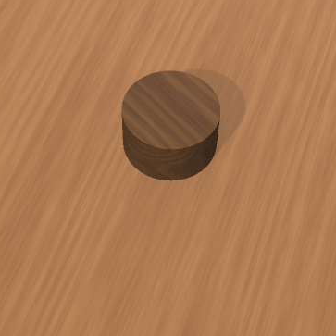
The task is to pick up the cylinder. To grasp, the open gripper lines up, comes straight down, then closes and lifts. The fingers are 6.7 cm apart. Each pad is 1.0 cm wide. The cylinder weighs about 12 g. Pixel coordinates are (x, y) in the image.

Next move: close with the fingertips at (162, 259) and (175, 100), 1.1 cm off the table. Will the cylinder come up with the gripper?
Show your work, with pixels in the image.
Way in: a finger hits the cylinder at (164, 80).
Answer: No.
